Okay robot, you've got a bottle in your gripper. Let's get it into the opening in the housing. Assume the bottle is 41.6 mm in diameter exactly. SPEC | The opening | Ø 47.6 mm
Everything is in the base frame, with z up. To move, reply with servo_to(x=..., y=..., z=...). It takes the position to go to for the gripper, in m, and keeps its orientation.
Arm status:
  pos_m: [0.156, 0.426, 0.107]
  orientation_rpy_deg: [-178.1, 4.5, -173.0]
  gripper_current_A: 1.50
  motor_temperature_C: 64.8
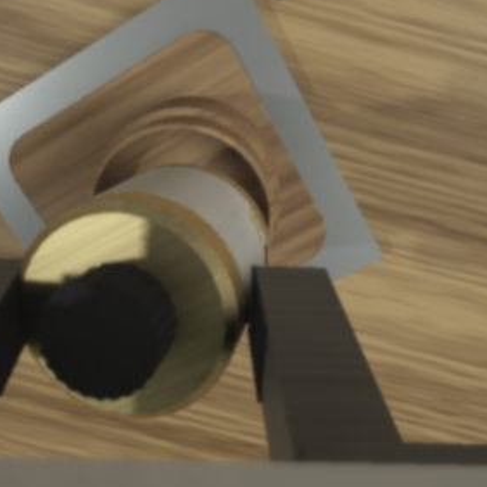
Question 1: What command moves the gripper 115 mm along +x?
servo_to(x=0.271, y=0.426, z=0.107)
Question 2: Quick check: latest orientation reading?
[-178.1, 4.5, -173.0]
